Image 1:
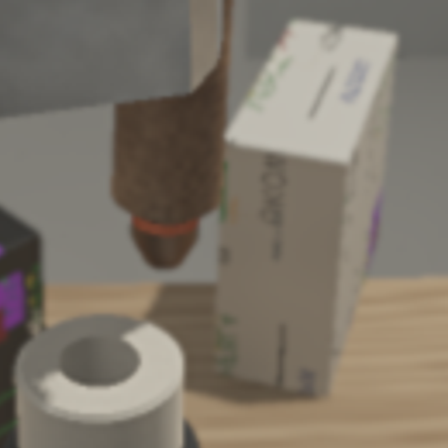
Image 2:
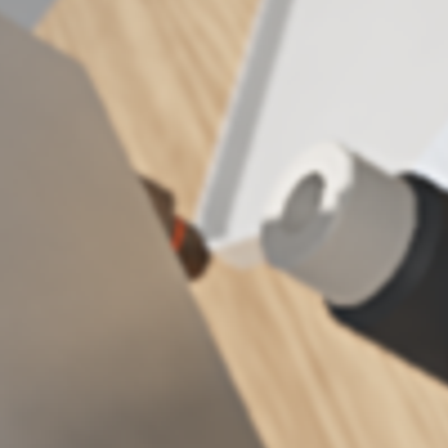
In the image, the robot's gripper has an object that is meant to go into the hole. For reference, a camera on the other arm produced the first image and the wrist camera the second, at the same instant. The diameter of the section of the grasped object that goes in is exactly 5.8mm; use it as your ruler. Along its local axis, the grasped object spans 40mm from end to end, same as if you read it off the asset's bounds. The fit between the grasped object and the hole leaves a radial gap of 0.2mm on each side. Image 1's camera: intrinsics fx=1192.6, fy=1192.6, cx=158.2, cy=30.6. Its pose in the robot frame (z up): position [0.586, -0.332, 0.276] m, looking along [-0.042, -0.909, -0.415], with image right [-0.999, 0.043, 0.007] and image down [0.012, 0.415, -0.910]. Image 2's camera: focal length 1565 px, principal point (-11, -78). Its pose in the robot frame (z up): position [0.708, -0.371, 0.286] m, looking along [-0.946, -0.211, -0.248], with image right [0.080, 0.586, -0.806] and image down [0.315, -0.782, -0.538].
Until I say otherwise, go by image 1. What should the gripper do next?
Tilt the object's back end 2.2° left, pivoting on its leading end. Shift the object 5.2 mm left and 11.8 mm to the near side. Then push it straight in.
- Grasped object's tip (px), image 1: (163, 259)
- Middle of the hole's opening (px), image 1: (99, 360)
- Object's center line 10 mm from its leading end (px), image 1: (168, 153)
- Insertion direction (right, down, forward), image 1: [0.00, 0.92, 0.38]
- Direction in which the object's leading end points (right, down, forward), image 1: [-0.04, 0.93, 0.36]
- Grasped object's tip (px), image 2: (202, 264)
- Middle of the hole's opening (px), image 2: (302, 202)
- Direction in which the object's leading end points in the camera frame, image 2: [0.84, 0.50, 0.20]
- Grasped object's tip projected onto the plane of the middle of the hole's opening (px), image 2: (211, 270)
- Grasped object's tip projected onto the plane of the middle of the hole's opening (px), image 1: (163, 271)
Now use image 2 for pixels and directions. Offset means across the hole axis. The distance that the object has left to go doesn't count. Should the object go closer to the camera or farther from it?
Closer
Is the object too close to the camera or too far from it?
Too far
